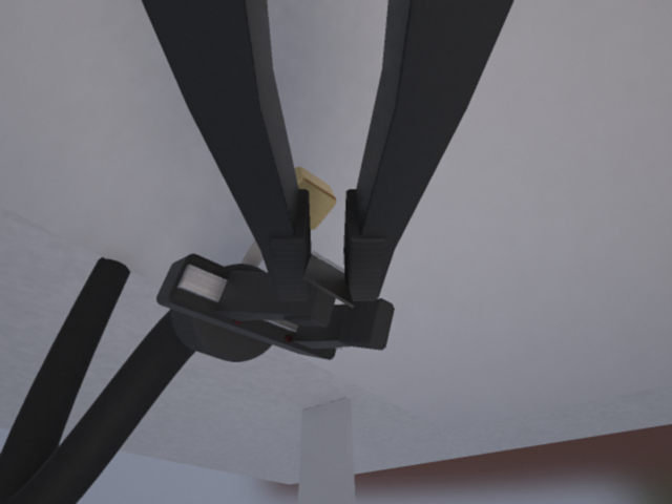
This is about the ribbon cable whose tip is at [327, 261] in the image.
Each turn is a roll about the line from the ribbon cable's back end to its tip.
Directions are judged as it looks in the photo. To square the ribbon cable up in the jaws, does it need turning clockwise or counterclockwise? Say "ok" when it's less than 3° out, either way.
Counterclockwise

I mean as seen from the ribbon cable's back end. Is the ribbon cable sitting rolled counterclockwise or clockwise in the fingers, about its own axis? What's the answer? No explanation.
Clockwise

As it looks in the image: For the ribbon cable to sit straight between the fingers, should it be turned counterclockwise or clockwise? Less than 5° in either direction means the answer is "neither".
Counterclockwise
